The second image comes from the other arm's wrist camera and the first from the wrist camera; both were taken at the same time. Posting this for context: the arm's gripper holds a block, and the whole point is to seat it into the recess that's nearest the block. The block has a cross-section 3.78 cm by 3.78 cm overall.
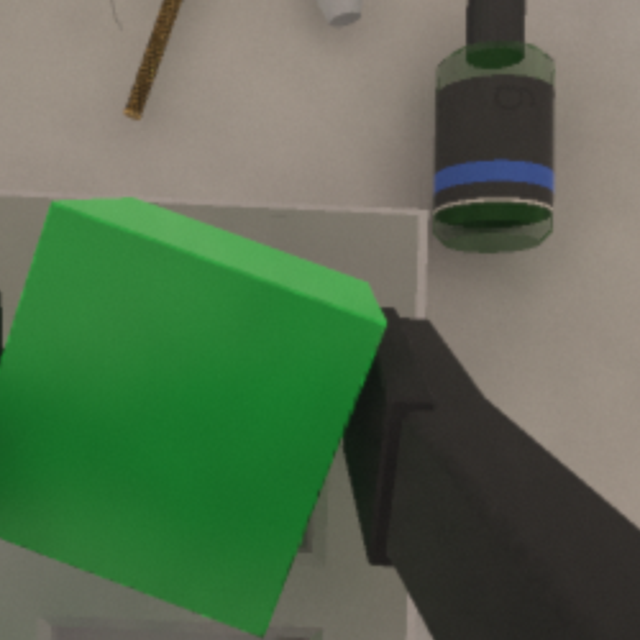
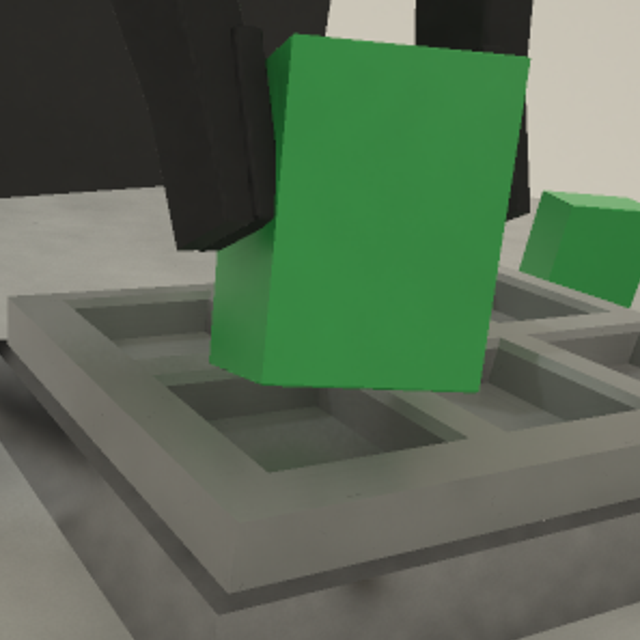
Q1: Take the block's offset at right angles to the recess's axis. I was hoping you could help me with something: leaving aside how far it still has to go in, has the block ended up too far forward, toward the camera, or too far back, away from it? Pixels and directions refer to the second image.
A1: forward
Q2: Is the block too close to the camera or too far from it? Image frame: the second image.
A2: Too close
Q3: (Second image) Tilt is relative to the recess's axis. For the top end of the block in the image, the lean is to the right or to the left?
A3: left
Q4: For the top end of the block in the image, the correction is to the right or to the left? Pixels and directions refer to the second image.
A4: right
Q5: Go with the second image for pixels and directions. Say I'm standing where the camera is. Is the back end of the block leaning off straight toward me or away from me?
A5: Away
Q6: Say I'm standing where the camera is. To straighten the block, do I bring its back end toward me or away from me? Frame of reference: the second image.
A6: Toward
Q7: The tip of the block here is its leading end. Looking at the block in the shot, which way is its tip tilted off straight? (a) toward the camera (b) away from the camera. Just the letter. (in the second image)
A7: a
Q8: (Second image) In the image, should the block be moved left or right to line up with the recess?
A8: Left
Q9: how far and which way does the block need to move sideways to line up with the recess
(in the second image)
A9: 4.2 mm left
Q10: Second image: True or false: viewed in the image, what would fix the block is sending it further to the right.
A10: False
